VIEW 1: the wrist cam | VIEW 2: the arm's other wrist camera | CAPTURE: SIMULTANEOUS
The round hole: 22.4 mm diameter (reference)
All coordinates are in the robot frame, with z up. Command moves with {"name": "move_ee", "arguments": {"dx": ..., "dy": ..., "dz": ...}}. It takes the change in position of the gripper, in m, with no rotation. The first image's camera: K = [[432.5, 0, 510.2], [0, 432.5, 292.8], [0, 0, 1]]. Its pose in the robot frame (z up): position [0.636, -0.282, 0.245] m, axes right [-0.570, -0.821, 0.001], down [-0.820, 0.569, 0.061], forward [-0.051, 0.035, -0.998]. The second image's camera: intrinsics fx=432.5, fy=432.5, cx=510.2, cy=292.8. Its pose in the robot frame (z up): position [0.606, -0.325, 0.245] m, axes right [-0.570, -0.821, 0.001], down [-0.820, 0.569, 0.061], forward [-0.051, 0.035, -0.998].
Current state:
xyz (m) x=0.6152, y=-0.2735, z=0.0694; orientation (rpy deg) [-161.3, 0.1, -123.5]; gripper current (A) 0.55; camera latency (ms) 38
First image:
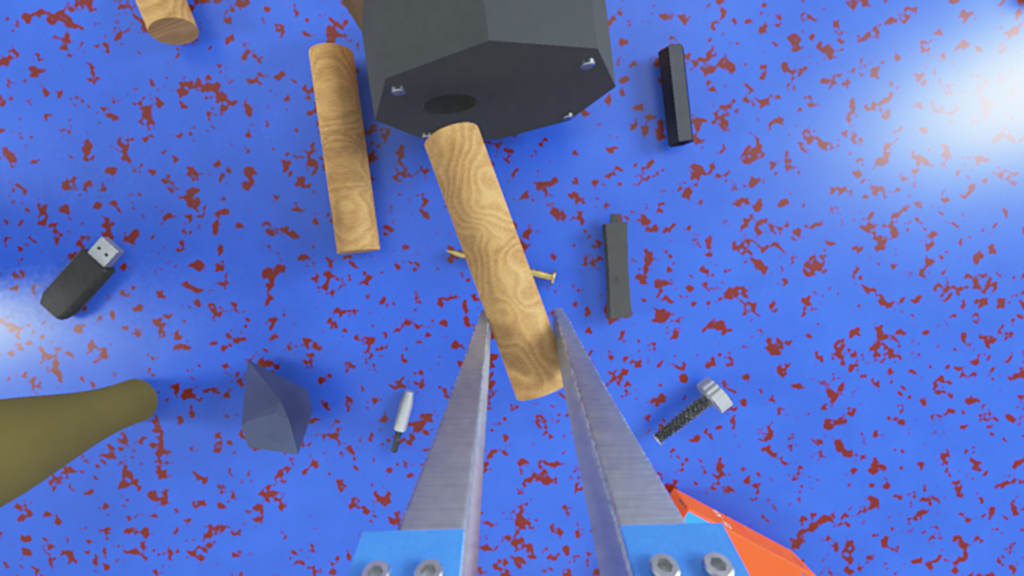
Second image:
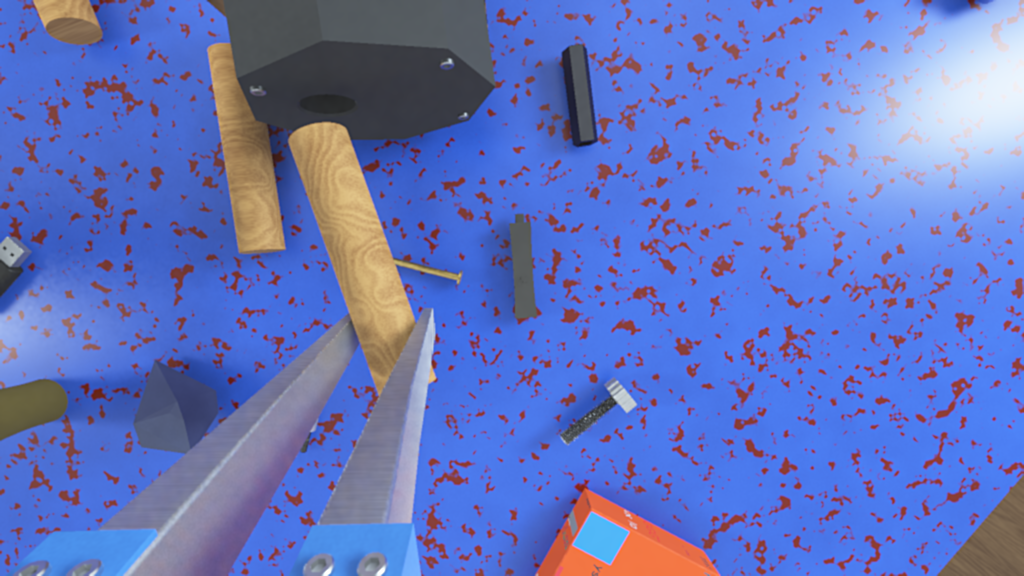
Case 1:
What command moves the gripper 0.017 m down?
{"name": "move_ee", "arguments": {"dx": 0.0000, "dy": 0.0000, "dz": -0.0170}}
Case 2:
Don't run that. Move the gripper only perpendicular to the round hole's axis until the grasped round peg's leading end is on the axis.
{"name": "move_ee", "arguments": {"dx": 0.0000, "dy": 0.0000, "dz": -0.0159}}
